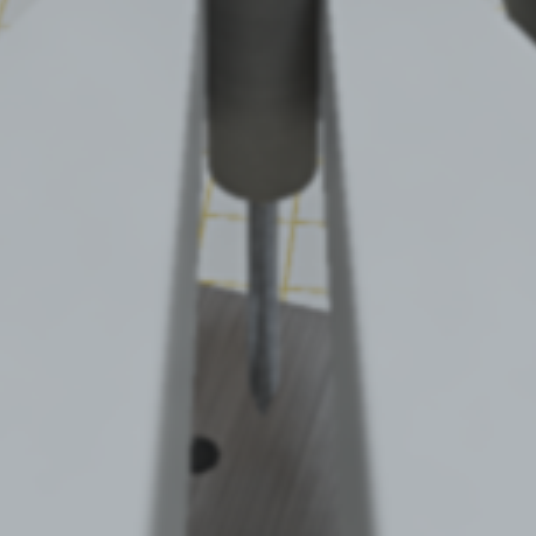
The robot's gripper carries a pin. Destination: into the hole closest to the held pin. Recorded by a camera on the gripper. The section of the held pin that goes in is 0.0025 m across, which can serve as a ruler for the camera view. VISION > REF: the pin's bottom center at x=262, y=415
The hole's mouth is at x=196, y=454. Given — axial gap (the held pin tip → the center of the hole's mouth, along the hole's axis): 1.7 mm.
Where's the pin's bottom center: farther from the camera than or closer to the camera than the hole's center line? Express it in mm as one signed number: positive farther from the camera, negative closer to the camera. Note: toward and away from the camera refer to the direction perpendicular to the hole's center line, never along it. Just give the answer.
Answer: 2.4
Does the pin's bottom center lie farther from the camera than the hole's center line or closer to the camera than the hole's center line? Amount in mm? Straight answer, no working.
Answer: farther, 2.4 mm
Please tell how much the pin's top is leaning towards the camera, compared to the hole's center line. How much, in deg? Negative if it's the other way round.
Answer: 0
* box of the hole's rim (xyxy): [172, 436, 220, 474]
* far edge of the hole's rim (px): x=196, y=435
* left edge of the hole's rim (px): x=172, y=455
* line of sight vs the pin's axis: 42°
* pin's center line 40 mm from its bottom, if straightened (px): x=262, y=25
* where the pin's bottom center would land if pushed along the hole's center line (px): x=262, y=430
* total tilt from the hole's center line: 0°
